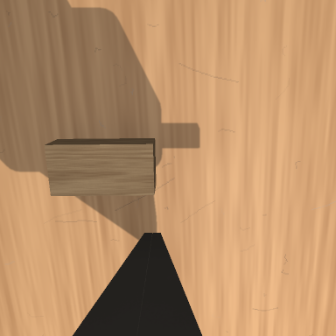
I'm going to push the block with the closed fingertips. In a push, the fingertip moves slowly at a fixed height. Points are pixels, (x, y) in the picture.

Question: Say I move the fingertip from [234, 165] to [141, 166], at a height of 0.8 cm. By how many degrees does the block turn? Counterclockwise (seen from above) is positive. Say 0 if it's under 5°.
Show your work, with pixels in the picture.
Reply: In the picture, it goes mostly left.
The center of mass is at [104, 166].
The push's line passes through the center of mass.
Pushing left, through the center of mass, slides it with almost no turn.
Answer: 0
